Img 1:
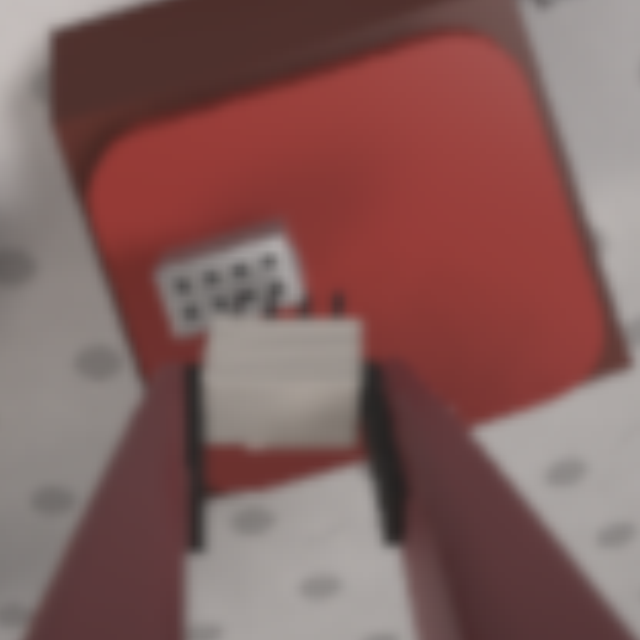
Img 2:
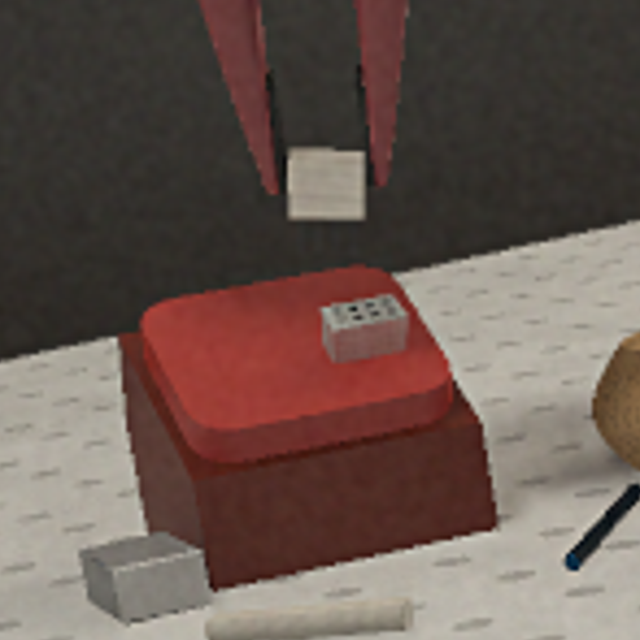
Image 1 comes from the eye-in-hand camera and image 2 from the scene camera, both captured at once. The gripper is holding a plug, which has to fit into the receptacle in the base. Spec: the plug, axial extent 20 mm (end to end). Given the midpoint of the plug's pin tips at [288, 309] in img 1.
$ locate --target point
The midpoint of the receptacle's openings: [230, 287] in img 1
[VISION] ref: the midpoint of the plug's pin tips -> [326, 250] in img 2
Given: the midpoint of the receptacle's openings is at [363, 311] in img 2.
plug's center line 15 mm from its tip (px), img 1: [282, 386]
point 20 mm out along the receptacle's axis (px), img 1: [223, 338]
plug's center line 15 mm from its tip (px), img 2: [326, 179]
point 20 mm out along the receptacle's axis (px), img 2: [360, 229]
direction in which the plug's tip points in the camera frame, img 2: [-0.08, 0.92, 0.39]
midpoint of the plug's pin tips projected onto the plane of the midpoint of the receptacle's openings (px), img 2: [330, 317]
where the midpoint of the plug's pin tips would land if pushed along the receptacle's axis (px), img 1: [289, 269]
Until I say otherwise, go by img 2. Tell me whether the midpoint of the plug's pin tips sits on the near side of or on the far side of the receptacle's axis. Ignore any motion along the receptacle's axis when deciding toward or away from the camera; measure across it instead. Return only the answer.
near side
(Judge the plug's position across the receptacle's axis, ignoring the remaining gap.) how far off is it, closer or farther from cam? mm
closer, 2 mm
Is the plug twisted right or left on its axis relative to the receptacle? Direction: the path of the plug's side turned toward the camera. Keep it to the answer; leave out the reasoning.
left
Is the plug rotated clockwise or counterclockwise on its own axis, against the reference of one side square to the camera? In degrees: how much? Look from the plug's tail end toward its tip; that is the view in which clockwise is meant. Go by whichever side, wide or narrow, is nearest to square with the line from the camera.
Can't tell exactly from this view: somewhere between 10.0° clockwise and 23.0° counterclockwise. A closer look or another angle would help.
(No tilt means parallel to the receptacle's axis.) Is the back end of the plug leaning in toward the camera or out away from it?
away
